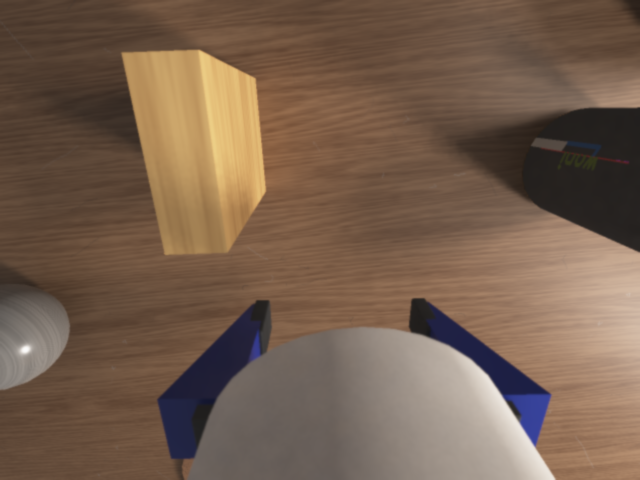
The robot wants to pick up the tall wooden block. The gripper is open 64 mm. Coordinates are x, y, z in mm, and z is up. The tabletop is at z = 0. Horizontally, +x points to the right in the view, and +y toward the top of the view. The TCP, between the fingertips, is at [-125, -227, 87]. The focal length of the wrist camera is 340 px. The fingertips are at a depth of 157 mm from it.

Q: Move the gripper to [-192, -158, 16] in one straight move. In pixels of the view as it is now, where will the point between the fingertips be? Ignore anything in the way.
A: [220, 144]

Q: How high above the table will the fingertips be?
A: 16 mm

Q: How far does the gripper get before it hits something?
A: About 46 mm

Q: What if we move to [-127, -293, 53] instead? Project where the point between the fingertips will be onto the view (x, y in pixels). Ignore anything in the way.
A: [330, 373]

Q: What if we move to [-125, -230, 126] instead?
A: [347, 382]
